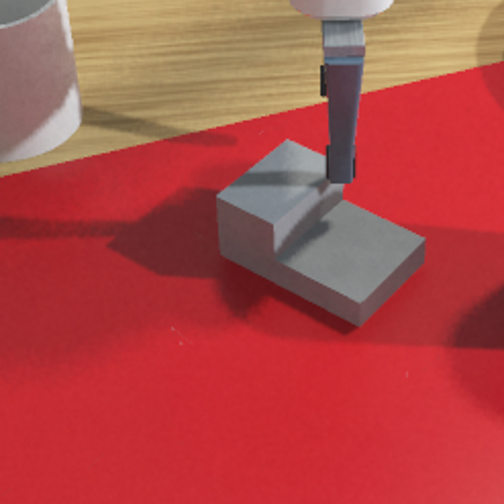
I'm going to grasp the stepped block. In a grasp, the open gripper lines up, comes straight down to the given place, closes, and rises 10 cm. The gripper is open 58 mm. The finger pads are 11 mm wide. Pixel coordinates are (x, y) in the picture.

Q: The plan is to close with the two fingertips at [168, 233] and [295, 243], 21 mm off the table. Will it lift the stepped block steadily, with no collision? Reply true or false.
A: false
